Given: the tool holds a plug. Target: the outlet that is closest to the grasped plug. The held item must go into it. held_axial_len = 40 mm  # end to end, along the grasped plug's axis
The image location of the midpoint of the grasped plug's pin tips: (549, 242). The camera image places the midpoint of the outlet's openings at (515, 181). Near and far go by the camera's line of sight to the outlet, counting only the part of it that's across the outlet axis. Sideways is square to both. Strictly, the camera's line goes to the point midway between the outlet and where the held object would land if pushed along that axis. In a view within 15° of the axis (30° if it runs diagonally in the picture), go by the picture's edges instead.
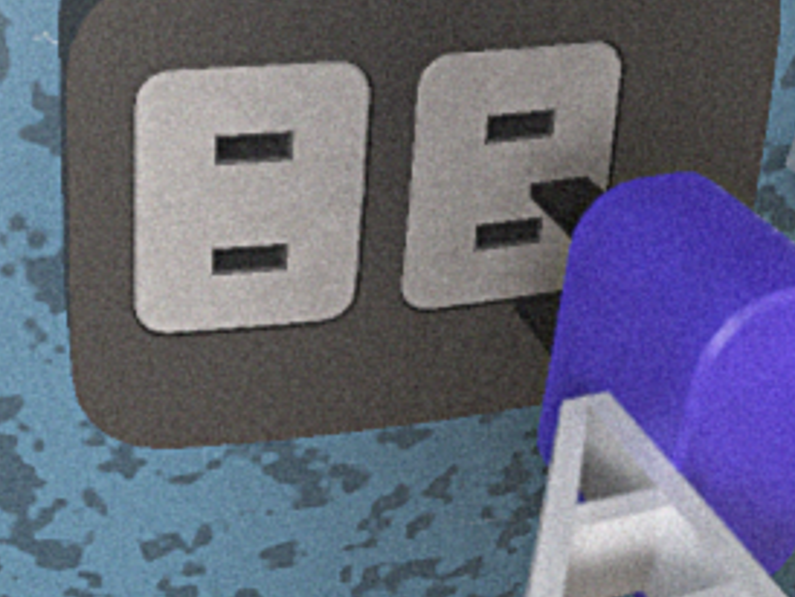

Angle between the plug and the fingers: 0 deg
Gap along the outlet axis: 10.6 mm
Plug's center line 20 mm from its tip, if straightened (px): (640, 339)
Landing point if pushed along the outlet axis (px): (509, 200)
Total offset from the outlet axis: 2.3 mm
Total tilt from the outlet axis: 0 deg
